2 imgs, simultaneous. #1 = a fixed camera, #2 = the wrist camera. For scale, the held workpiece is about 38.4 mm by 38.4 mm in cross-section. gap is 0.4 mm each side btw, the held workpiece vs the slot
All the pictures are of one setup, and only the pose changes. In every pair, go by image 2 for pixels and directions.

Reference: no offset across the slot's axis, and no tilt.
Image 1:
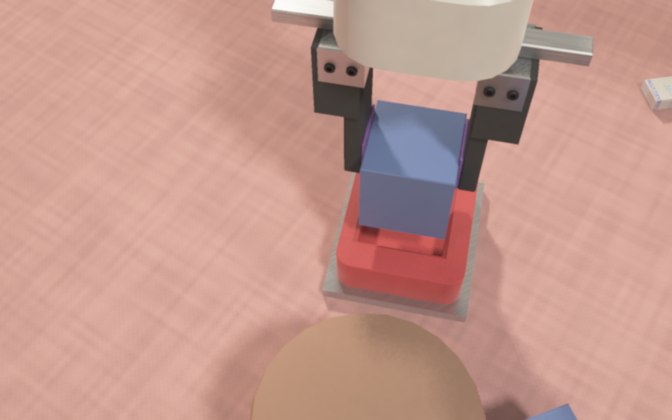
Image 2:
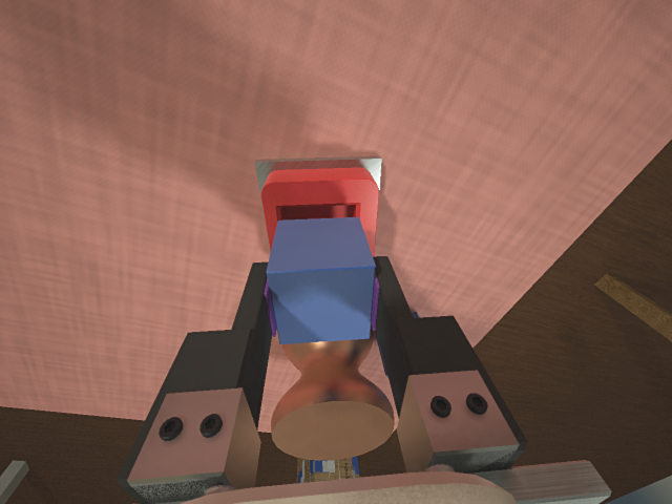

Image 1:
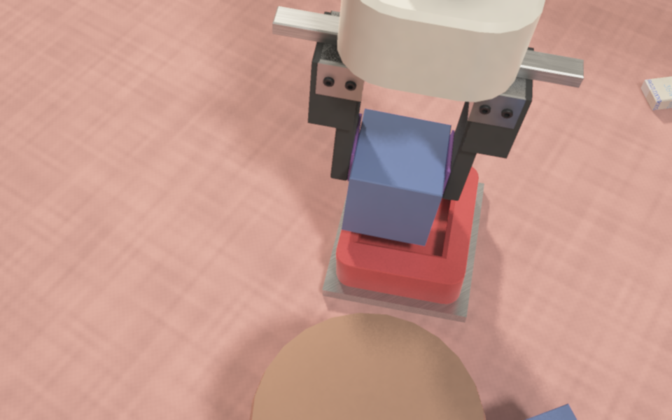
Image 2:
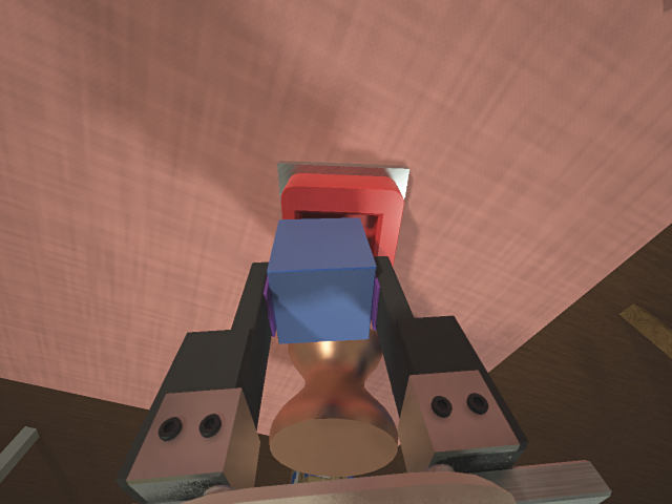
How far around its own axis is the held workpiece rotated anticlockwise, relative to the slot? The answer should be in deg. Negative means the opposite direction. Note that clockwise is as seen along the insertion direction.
2
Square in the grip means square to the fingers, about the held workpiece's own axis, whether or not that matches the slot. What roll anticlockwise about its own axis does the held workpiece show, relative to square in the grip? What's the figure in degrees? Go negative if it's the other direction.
-1
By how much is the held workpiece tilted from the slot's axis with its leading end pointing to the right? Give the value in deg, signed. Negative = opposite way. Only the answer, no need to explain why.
-5
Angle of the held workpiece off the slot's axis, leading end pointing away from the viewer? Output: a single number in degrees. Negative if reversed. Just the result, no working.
0
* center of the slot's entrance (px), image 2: [337, 249]

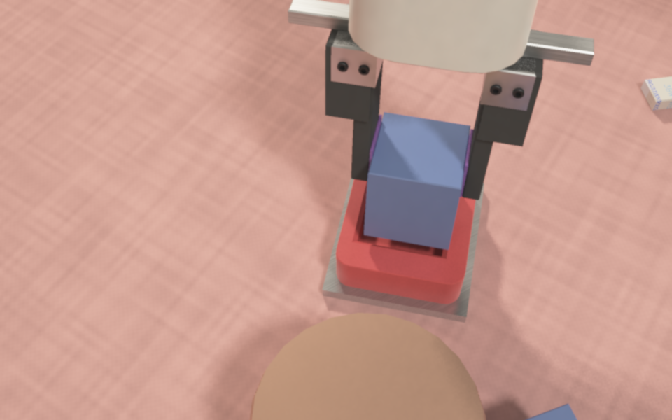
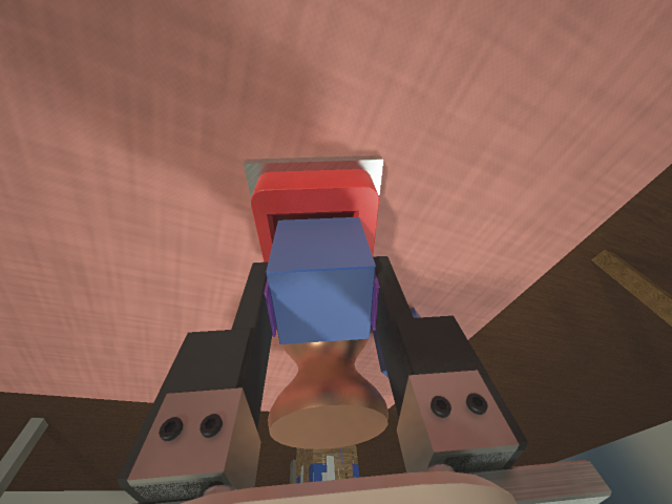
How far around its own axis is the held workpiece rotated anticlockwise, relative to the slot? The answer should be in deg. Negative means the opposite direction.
0
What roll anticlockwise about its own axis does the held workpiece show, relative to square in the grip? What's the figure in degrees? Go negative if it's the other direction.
0
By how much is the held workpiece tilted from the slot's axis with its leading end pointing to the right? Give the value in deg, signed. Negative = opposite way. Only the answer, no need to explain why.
0
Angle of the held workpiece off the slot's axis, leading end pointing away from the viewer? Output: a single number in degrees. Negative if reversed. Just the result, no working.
7
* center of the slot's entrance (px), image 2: [315, 248]

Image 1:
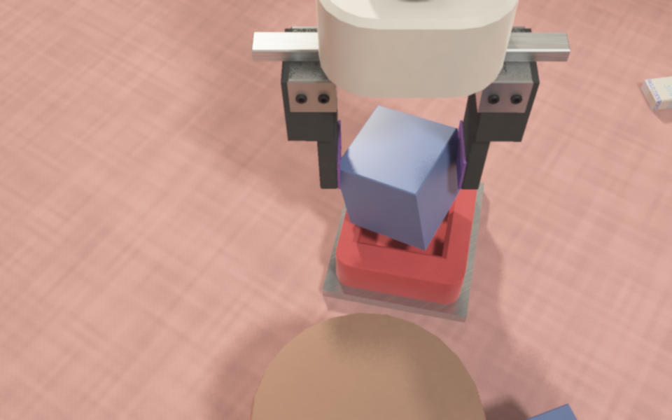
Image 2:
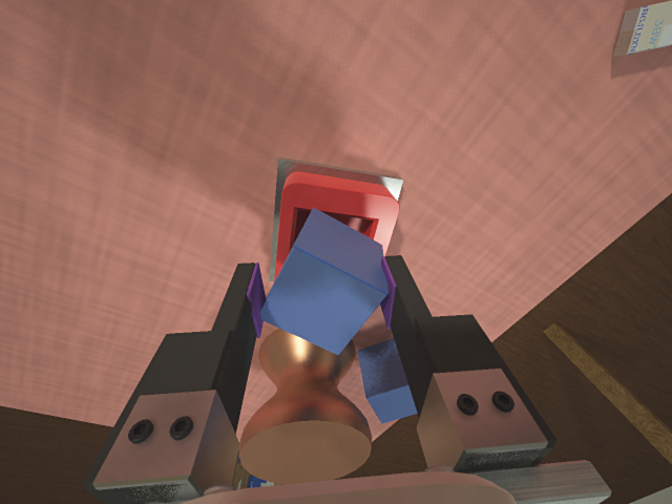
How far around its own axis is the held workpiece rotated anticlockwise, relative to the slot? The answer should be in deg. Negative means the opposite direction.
-18
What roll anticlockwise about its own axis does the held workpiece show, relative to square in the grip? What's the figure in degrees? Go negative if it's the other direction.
-29
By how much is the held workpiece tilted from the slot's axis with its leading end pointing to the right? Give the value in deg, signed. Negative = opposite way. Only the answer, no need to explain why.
10
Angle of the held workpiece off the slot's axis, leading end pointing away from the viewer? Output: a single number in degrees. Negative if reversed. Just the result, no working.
3
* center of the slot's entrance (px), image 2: [330, 250]

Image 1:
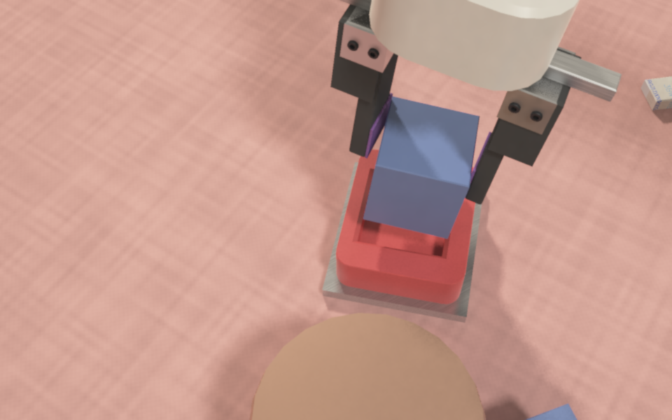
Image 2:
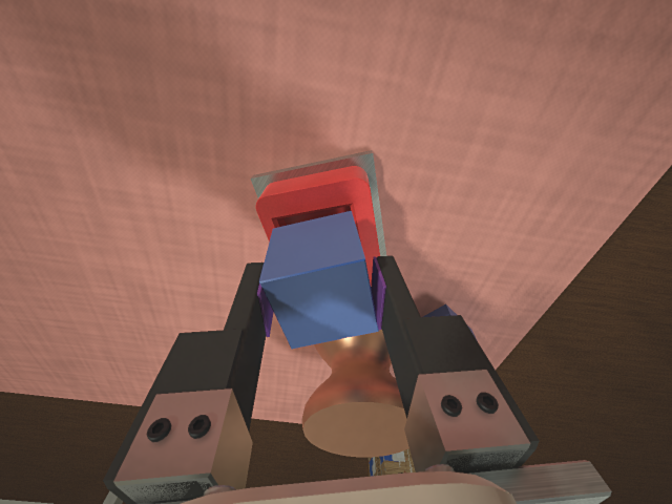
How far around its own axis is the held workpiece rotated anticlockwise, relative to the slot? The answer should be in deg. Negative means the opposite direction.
0
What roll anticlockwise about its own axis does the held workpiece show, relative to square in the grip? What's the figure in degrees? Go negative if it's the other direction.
11
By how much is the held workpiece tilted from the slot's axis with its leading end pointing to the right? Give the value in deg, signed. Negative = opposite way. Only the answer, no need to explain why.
-6
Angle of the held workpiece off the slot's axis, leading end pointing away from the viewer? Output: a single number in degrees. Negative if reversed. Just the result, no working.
2
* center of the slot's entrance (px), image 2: [321, 245]

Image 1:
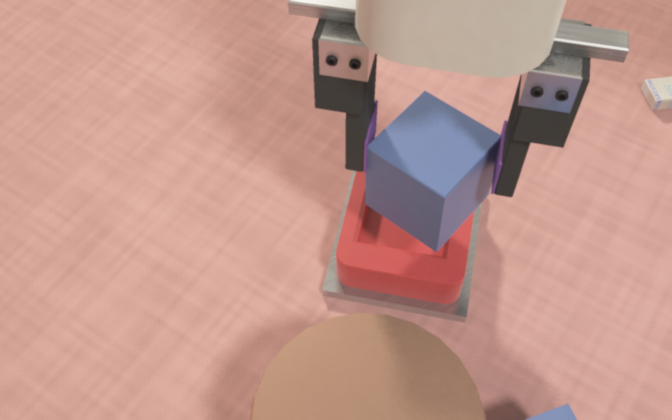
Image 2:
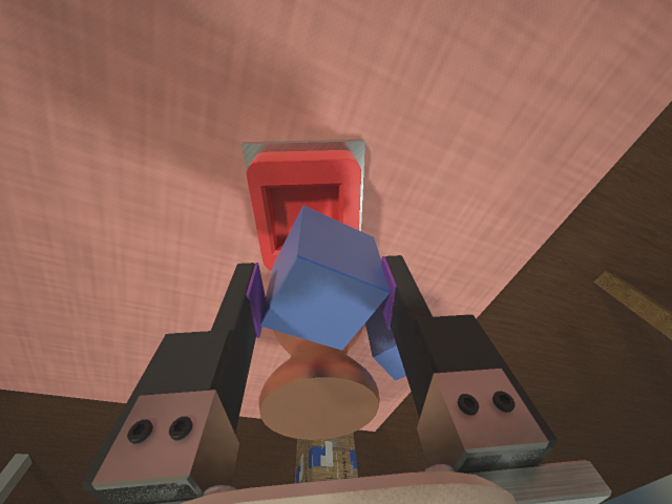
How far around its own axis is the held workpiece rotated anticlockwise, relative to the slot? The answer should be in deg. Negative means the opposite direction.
-29
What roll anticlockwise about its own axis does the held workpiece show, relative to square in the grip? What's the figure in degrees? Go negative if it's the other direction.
-29
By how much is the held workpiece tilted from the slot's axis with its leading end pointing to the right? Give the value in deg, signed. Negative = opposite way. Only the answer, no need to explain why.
1
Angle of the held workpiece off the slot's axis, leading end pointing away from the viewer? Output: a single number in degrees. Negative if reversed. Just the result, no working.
-1
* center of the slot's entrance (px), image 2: [305, 221]
